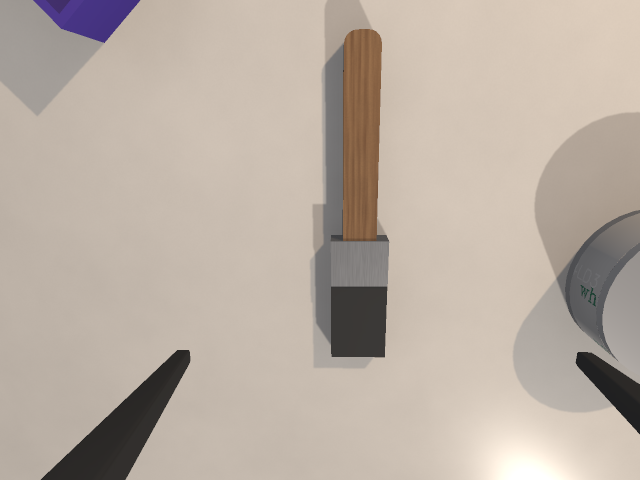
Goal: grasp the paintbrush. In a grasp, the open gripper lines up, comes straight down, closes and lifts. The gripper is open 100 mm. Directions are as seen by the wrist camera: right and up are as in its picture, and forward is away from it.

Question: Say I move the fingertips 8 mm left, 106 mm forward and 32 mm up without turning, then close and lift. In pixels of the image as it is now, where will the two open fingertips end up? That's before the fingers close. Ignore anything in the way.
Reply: (239, 236) and (433, 235)

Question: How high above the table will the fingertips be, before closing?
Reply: 21 mm

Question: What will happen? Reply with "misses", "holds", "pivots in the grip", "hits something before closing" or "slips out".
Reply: misses

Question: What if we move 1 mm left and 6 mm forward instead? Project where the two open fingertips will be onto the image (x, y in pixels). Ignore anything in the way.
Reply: (193, 349) and (560, 351)

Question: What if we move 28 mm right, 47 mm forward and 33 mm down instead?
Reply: (302, 408) and (572, 410)
